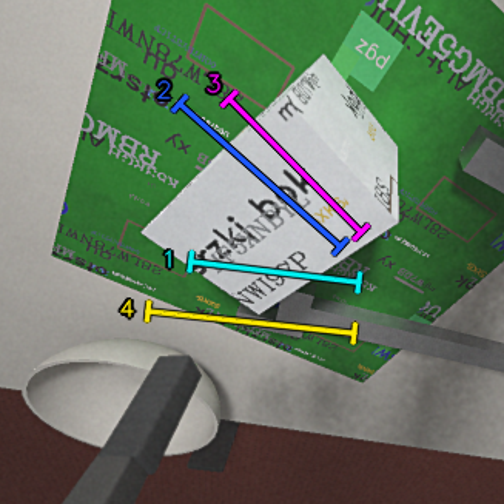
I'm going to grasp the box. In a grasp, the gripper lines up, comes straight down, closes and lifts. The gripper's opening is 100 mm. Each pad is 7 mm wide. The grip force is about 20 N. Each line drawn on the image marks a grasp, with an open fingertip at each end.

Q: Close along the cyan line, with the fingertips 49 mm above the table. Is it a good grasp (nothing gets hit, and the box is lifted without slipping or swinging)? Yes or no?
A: No
